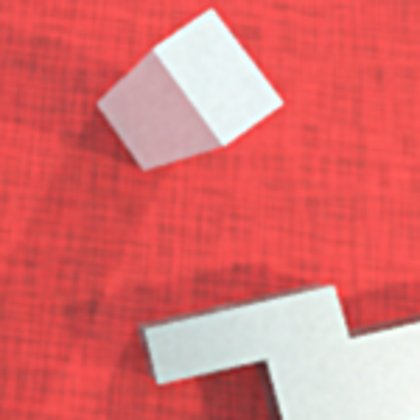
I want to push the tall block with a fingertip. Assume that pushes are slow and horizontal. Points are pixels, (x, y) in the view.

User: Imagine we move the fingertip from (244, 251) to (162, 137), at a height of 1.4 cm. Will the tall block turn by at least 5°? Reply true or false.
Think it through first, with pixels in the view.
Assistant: In the view, it goes mostly up.
The center of mass is at (172, 103). Projected to the push's height, it's at (149, 117).
The push's line passes through the center of mass.
Pushing up, through the center of mass, slides it with almost no turn.
Answer: false
